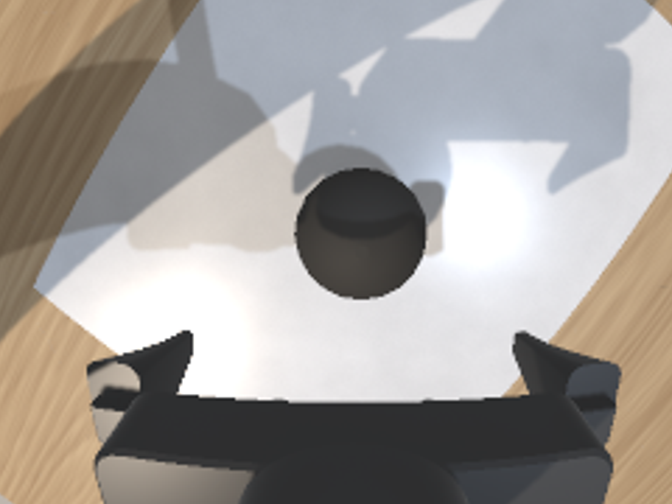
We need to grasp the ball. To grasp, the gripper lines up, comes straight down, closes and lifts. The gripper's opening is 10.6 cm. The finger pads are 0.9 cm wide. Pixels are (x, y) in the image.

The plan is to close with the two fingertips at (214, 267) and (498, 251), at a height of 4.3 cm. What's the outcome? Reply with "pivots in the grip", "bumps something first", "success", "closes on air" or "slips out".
slips out
